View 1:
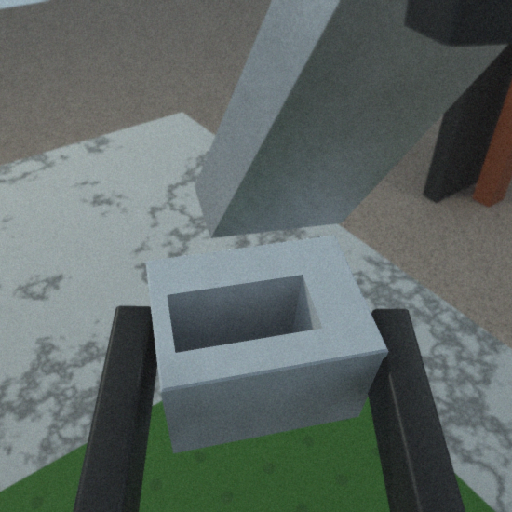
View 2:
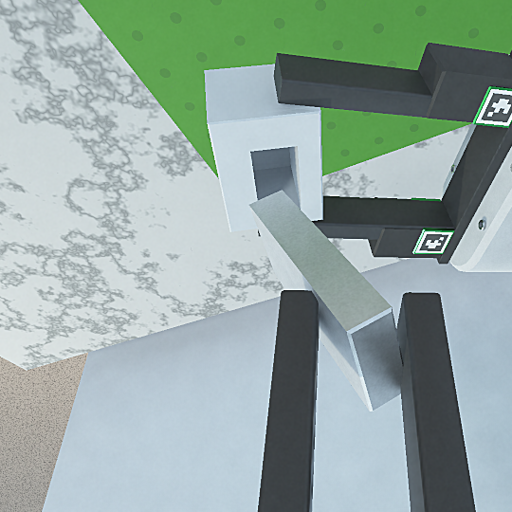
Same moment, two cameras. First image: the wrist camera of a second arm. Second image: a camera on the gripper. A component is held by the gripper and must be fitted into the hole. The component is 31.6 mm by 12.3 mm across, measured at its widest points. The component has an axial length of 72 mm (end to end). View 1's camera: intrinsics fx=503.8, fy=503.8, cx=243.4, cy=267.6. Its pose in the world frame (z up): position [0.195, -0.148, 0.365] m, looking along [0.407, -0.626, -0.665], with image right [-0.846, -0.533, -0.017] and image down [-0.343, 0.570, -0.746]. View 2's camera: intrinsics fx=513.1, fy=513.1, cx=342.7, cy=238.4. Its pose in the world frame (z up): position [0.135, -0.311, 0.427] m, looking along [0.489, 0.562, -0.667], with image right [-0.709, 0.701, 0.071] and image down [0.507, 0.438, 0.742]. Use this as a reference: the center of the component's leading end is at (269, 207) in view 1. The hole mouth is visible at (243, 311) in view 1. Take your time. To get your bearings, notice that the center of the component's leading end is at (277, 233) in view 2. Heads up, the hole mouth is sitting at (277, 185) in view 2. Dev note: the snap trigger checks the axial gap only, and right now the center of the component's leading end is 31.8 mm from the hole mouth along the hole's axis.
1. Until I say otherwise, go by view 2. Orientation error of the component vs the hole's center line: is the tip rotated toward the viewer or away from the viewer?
away
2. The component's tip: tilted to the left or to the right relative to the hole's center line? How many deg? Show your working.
Tip at (277, 233)
50 mm back along its center line: (342, 314)
If it were straight, that would be at (298, 356)
The difference has a component of 49.2 px to the right
At about 3.52 px/mm, that's 49.2 / 3.52 = 14.0 mm
Its rear end leans asin(14.0 / 50) = 16° that way, so its tip points to the left
Answer: 16 degrees left
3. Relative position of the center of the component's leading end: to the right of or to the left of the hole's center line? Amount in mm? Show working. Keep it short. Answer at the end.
Tip at (277, 233), hole at (277, 185)
Gap along the axis ≈ 31.8 mm
Pushed straight in, it lands at (268, 176)
Its miss has a component of 8.0 px to the left
Scale that way ≈ 2.52 px/mm
Offset = 8.0 / 2.52 = 3.2 mm
Answer: 3.2 mm left
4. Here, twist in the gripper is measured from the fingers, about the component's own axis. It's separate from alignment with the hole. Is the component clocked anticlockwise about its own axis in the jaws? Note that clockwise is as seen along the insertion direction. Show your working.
Across its tip, its midline runs from (263, 239) to (291, 226)
Square in the fingers, that would run from (263, 236) to (292, 230)
So it's rolled about 15° anticlockwise
Answer: yes
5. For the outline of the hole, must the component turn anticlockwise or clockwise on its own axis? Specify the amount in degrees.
9 degrees clockwise
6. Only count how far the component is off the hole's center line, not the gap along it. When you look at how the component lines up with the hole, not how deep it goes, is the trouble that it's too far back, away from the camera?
No
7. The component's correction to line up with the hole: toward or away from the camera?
Away
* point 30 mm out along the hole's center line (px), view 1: (246, 227)
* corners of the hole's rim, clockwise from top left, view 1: (166, 294), (302, 274), (322, 328), (175, 352)
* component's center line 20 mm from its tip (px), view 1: (309, 147)
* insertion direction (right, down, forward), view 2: [-0.21, -0.72, 0.66]
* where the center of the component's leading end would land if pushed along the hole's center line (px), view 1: (261, 297)
